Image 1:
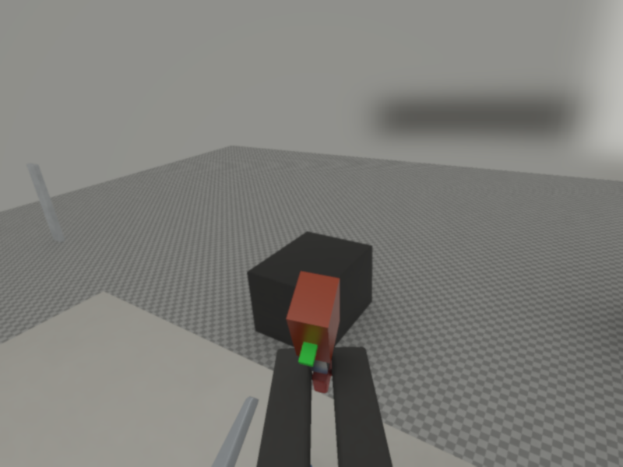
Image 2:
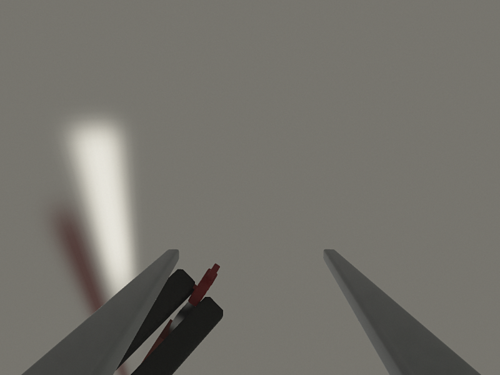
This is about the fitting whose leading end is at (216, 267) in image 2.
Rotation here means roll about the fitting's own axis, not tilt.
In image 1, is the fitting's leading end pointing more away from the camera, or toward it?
Away
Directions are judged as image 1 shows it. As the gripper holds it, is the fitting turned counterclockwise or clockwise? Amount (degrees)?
Clockwise, 14 deg
